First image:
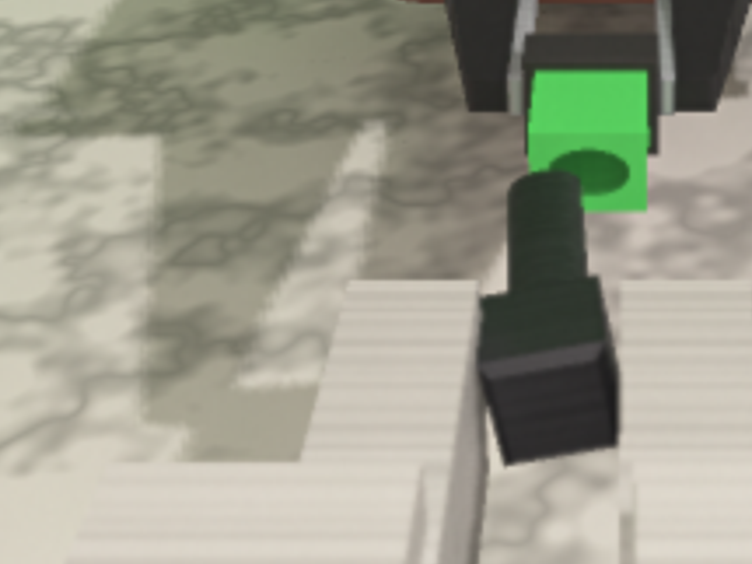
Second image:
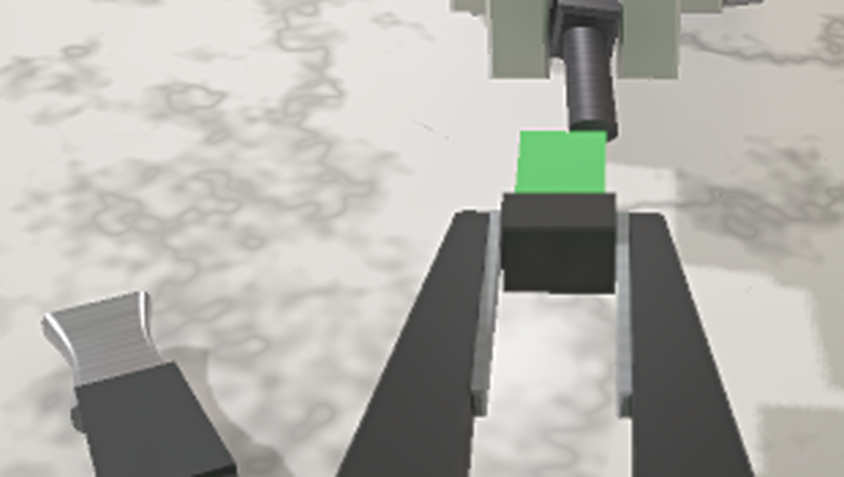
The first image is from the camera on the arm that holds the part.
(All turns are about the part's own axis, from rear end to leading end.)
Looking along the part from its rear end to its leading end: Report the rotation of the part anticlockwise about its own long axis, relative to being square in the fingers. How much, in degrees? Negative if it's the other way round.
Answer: 10

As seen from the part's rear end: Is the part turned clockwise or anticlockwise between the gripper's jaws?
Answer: Anticlockwise
